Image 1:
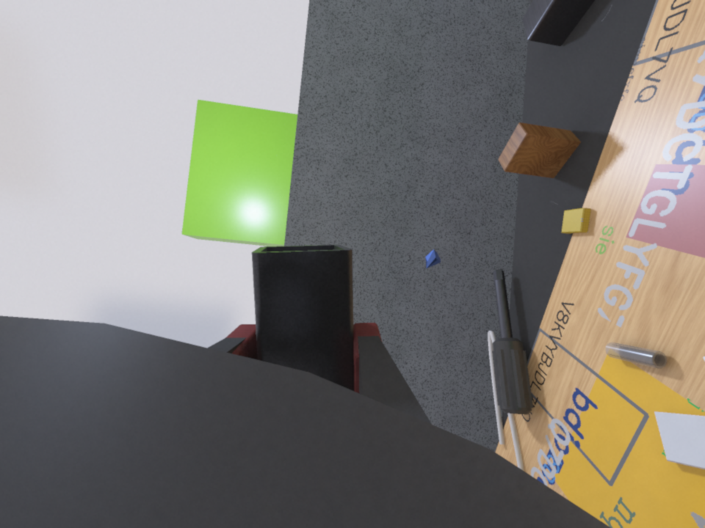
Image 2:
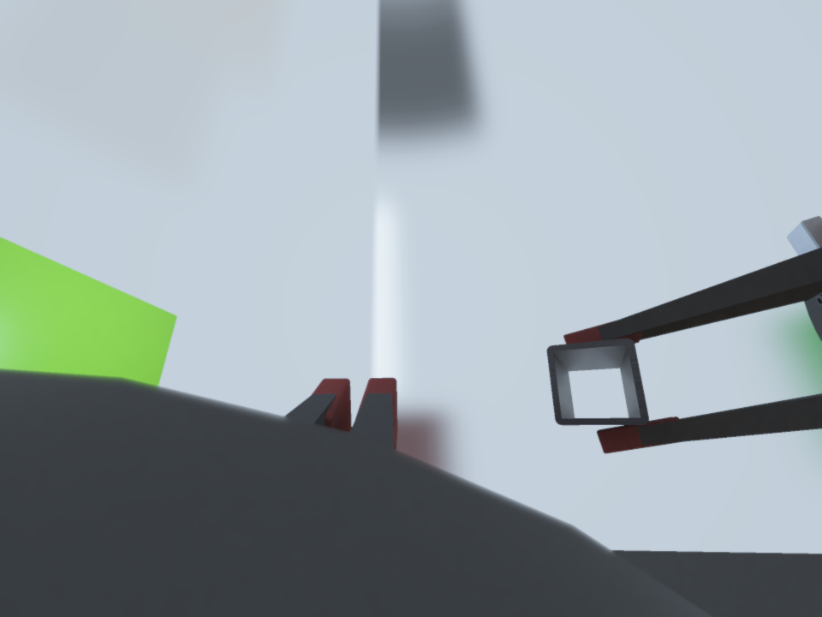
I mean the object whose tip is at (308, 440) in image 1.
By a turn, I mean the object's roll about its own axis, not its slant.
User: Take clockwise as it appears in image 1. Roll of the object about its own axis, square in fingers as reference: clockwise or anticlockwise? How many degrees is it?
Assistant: Anticlockwise, 10.4°
